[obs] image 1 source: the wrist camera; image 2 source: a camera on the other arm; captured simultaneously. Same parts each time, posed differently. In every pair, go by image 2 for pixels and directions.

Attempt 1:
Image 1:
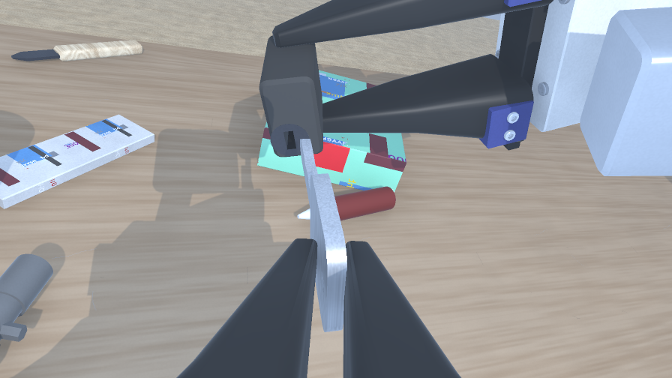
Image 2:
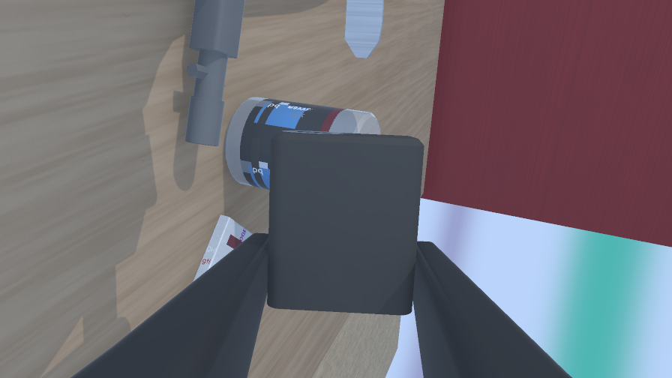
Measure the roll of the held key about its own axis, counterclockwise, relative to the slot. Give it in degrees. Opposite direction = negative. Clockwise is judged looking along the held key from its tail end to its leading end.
-8
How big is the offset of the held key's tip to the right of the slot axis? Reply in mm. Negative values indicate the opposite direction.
8.6
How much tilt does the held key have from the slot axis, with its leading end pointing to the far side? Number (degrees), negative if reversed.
7
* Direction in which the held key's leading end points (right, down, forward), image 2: [-0.05, 0.96, 0.29]
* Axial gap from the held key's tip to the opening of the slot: 13.9 mm

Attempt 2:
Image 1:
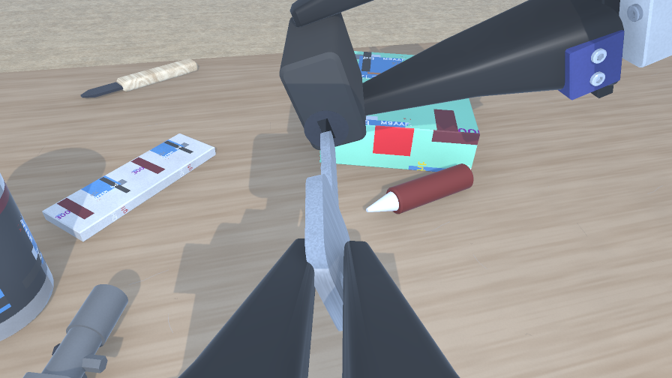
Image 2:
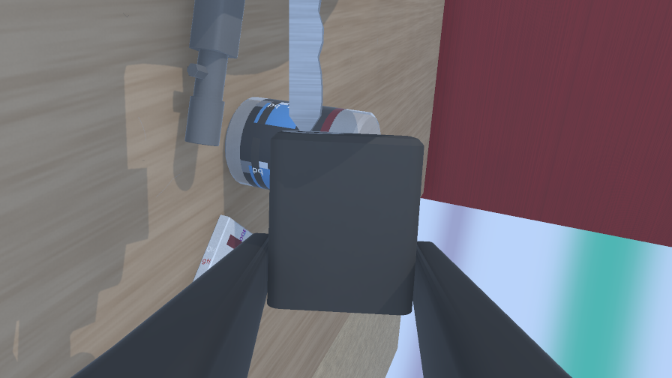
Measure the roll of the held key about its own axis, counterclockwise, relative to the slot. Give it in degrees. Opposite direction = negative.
-4
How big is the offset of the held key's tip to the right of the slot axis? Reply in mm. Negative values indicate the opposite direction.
-1.4
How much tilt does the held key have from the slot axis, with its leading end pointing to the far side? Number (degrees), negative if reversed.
2
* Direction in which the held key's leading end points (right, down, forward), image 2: [-0.02, 0.98, 0.20]
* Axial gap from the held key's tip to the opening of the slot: 0.2 mm

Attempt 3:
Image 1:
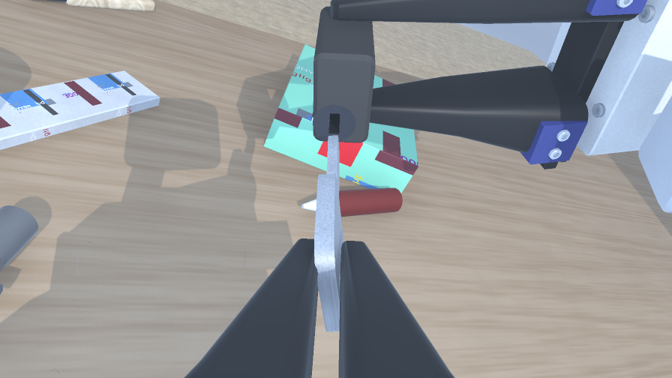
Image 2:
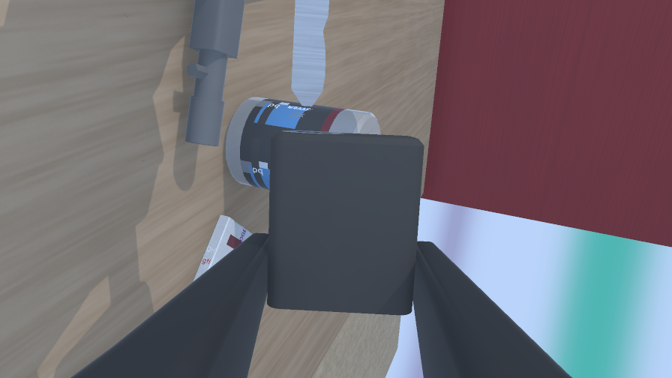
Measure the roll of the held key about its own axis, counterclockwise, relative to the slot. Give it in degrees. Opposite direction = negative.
7
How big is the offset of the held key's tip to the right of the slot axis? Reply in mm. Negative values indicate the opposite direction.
-1.4
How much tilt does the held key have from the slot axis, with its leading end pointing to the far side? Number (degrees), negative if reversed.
1
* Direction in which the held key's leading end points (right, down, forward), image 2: [-0.06, 0.98, 0.18]
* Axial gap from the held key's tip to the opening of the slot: 5.1 mm
